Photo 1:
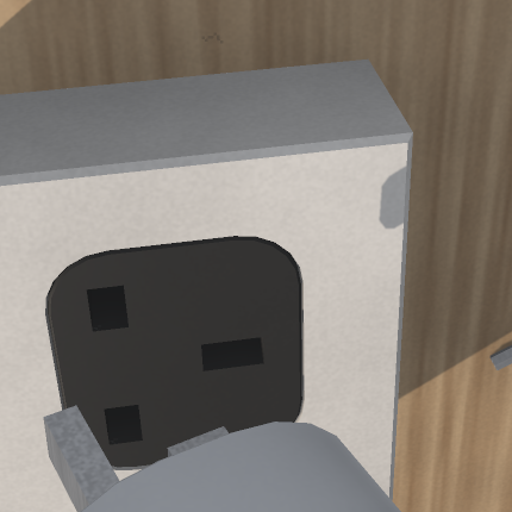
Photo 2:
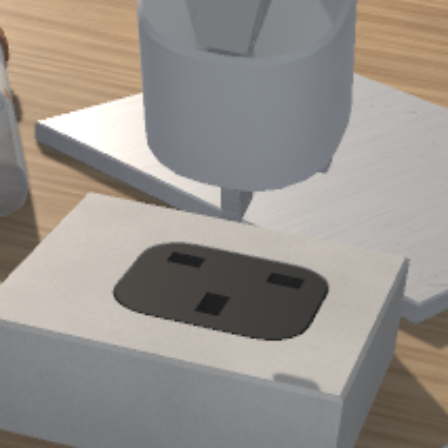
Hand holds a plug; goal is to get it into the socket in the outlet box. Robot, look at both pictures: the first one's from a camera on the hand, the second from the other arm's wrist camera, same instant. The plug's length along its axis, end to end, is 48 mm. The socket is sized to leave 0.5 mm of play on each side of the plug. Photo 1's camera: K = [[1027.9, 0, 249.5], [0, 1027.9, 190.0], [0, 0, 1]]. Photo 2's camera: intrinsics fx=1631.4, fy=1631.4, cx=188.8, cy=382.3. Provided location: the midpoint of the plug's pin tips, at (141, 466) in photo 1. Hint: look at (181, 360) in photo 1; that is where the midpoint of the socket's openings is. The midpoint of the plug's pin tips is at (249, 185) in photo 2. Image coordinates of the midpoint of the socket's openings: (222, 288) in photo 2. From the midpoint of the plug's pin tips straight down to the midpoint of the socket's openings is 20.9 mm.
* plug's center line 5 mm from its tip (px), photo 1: (157, 493)
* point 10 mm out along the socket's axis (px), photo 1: (188, 408)
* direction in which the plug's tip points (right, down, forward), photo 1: [-0.48, -0.46, 0.75]
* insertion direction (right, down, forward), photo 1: [-0.15, -0.52, 0.84]
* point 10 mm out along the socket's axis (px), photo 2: (227, 245)
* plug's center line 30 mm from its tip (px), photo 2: (248, 67)
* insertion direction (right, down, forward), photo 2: [-0.08, 0.86, 0.50]
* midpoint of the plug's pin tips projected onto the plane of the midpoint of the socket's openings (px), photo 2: (239, 276)
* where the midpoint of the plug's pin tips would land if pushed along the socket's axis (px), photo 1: (132, 358)
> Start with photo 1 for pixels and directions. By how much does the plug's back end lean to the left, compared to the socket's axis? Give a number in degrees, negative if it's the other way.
-20
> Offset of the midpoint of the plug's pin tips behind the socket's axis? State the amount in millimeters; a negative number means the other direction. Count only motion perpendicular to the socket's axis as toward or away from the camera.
-2
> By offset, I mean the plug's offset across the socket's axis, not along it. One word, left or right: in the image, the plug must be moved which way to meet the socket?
right
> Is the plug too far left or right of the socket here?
left
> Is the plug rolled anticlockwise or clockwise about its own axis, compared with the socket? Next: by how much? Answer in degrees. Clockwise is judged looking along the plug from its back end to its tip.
clockwise, 2°
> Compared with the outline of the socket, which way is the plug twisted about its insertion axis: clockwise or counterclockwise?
It's twisted clockwise.
